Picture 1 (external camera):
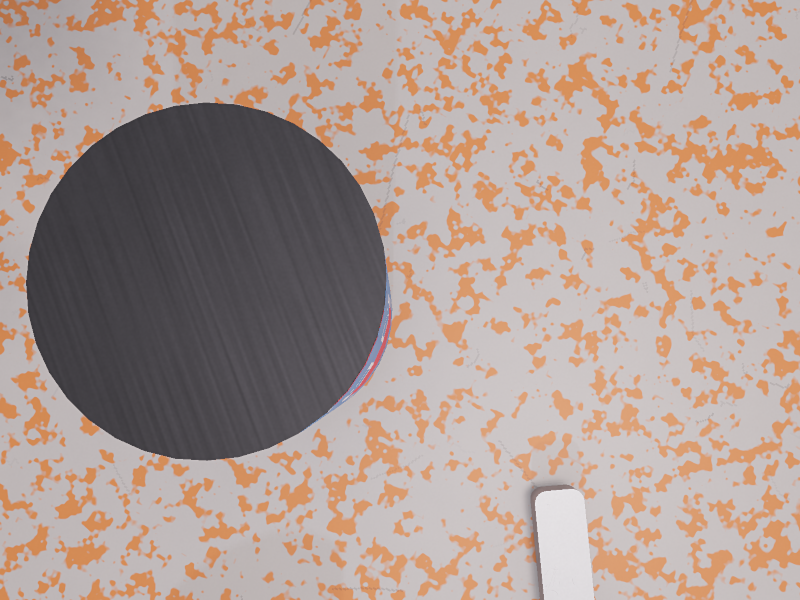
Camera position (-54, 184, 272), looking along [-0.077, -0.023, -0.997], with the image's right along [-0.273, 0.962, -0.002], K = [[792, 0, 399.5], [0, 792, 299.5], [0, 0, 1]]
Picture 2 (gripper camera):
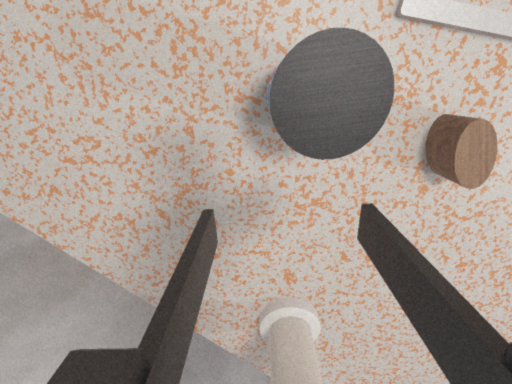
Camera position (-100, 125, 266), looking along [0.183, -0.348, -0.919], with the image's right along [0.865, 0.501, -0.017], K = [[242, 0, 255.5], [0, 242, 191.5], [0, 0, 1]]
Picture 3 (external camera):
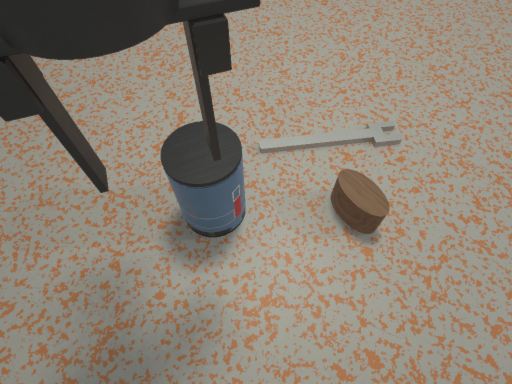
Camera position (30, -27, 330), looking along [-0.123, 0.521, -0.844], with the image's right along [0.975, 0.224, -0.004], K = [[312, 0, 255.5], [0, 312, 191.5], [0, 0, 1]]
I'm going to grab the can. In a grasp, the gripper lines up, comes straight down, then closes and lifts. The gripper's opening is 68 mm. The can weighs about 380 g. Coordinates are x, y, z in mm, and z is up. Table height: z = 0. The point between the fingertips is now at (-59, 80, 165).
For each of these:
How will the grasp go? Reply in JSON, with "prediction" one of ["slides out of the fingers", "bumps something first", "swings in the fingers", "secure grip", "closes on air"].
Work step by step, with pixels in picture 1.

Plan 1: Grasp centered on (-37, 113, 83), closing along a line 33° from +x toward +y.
Open fingertips: (55, 217) and (131, 491)
Their height above the table: 83 mm
Way in: clear.
The fingers overlap it by 27 mm from their tips.
They meet a corner or a slope.
That's too steep for friction to hold.
Answer: {"prediction": "slides out of the fingers"}
